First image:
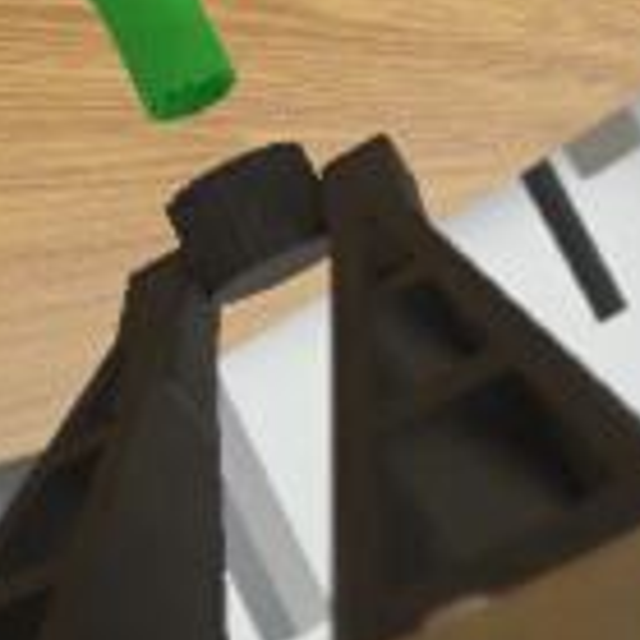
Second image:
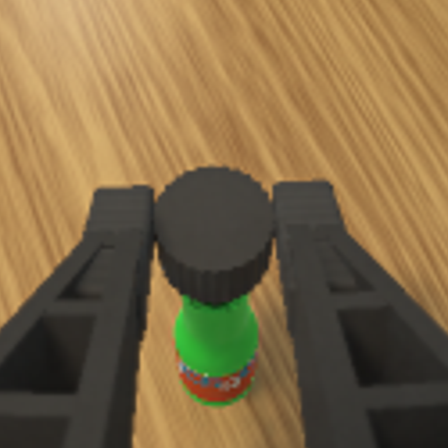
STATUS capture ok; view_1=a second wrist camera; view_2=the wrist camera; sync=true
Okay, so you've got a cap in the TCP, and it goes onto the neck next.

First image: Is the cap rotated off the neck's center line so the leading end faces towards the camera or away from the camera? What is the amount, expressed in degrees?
0°
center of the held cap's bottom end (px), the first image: [234, 180]
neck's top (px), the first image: [194, 98]
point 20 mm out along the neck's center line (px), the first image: [273, 258]
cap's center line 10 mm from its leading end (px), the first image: [274, 262]
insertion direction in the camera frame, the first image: [-0.42, -0.86, 0.30]
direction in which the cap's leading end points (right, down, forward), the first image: [-0.42, -0.86, 0.30]
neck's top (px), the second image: [215, 280]
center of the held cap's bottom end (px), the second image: [214, 252]
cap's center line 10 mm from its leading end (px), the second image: [213, 220]
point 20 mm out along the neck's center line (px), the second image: [213, 221]
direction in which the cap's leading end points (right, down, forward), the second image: [0.07, 0.55, 0.83]
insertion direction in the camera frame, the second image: [0.07, 0.55, 0.83]
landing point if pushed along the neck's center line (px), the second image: [215, 281]
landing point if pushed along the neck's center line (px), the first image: [193, 98]
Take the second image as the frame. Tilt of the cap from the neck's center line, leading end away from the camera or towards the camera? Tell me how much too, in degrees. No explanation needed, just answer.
0°
